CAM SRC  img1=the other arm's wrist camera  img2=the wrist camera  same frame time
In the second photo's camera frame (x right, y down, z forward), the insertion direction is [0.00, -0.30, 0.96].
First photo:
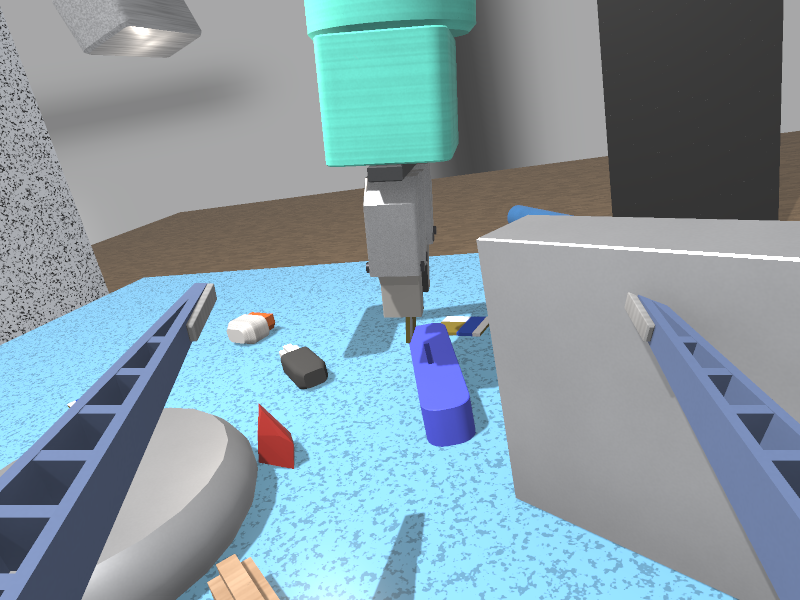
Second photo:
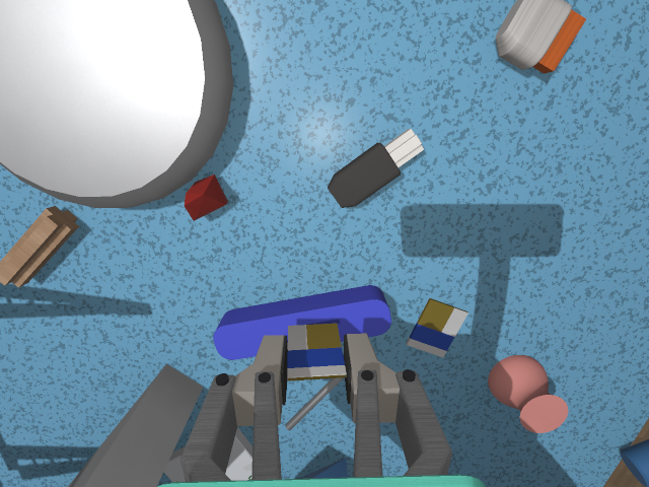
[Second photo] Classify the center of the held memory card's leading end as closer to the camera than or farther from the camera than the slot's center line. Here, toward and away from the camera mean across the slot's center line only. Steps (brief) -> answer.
The second photo: leading end at [312, 325], slot at [316, 325]
The first photo: leading end at [411, 334], slot at [428, 353]
Let g be the gap along the axis, d the offset away from the second photo's camera, and s the offset to the right in the second photo
s ≈ -1.9 mm
In the second photo it looks 0.4 mm out along the axis: 0.51 g + 0.86 d + 0.01 s = 0.4
In the first photo it looks 10.5 mm out along the axis: 0.91 g - 0.09 d + 0.41 s = 10.5
Solving: g = 11.8 mm, d = -6.5 mm
Answer: Closer
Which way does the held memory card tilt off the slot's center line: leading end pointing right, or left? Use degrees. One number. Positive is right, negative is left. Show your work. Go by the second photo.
Leading end at [312, 325]
30 mm back along its center line: [316, 374]
If it were straight, that would be at [310, 364]
The difference has a component of 6.3 px right
At about 2.44 px/mm, that's 6.3 / 2.44 = 2.6 mm
Its rear end leans asin(2.6 / 30) = 5° that way, so its leading end points left
Answer: -5
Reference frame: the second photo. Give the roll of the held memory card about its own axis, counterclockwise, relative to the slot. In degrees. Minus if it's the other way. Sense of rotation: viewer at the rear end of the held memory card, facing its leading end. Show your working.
Across its leading end, its midline runs from [287, 327] to [337, 324]
Matched to the slot, that would run from [288, 330] to [336, 321]
So it's rolled about 11° clockwise
Answer: -11
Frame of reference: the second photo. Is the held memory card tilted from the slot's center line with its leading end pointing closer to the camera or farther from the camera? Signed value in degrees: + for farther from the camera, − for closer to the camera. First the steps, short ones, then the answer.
Leading end at [312, 325]
30 mm back along its center line: [316, 374]
If it were straight, that would be at [310, 364]
The difference has a component of 9.8 px farther from the camera
At about 2.07 px/mm, that's 9.8 / 2.07 = 4.7 mm
Its rear end leans asin(4.7 / 30) = 9° that way, so its leading end points closer to the camera
Answer: -9
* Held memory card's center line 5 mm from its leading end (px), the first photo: [410, 325]
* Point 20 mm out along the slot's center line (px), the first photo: [421, 316]
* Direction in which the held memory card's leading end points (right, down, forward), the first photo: [0.02, 0.96, 0.28]
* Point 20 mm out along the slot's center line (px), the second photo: [315, 347]
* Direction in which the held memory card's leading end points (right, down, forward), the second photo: [-0.08, -0.45, 0.89]
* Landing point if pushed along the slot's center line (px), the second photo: [313, 313]
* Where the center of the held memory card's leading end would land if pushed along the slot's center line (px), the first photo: [415, 356]
